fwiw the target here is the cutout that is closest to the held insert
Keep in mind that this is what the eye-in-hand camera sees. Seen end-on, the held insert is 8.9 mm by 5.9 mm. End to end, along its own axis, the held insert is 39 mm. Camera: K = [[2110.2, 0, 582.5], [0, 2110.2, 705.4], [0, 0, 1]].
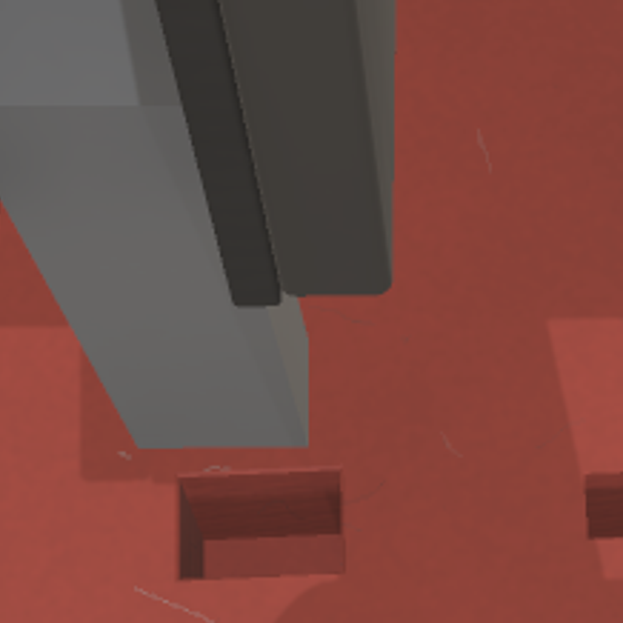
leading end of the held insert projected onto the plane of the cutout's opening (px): (259, 502)
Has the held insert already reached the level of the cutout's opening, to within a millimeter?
no
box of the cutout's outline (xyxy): [177, 468, 342, 578]
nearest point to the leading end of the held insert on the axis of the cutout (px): (224, 416)
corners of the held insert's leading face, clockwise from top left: (140, 341), (308, 340), (308, 446), (138, 448)
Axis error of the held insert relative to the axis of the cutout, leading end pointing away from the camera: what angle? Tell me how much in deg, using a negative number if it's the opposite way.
8
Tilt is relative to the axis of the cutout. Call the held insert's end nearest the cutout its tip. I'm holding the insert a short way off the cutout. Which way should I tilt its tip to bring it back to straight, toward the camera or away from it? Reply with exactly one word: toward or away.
toward
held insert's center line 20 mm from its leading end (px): (164, 241)
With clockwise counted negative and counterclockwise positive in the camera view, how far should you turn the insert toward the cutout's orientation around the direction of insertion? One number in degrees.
+2°
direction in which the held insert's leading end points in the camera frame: [-0.04, 0.19, 0.98]
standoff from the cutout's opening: 0.0138 m
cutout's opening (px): (259, 522)
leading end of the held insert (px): (223, 394)
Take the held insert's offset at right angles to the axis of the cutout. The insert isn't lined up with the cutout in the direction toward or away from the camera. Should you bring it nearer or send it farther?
Nearer
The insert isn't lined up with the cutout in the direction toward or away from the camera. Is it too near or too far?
Too far
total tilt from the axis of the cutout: 8°
